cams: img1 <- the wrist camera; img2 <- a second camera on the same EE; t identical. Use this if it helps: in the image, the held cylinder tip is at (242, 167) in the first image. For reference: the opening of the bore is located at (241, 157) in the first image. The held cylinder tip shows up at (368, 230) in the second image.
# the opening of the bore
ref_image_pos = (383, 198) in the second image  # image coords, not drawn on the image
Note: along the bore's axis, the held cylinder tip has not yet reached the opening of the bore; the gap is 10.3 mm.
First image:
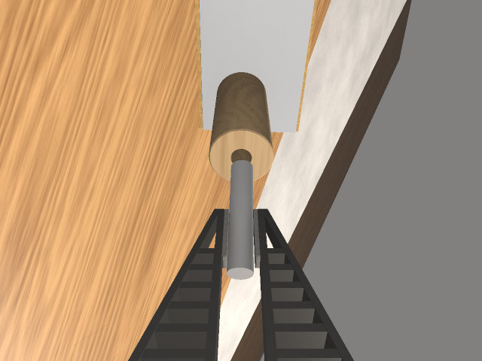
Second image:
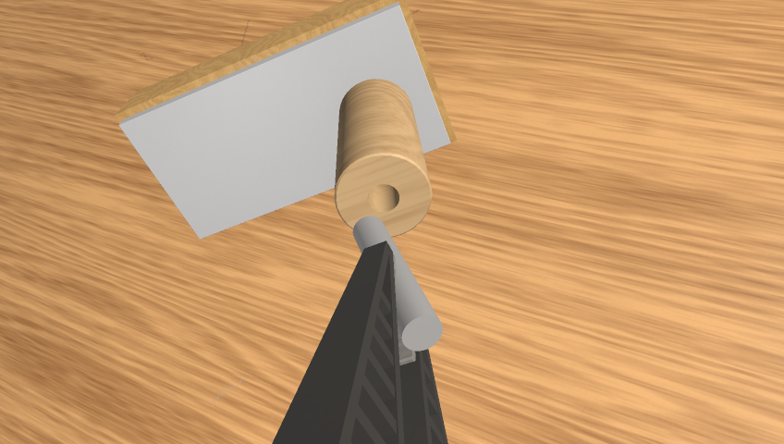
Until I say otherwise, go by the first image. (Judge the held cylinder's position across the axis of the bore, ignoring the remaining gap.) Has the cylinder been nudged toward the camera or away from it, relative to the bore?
Toward it
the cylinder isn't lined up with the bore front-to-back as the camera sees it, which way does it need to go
back, away from the camera
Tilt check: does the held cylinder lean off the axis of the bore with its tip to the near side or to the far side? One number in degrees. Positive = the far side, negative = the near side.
-13.5
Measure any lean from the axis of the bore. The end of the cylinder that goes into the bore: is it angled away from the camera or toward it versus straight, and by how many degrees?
Toward the camera, 13.5°
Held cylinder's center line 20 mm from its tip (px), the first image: (240, 226)
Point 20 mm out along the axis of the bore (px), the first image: (240, 198)
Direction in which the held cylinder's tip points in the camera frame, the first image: [0.02, -0.77, 0.64]
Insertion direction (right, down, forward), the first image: [0.00, -0.60, 0.80]
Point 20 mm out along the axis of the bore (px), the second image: (388, 254)
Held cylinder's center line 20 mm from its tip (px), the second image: (397, 285)
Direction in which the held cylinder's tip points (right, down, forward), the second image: [-0.27, -0.44, 0.85]
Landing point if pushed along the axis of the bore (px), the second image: (367, 203)
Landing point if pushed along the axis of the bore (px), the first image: (242, 148)
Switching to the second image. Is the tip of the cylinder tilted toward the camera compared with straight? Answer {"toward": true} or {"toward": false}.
{"toward": false}
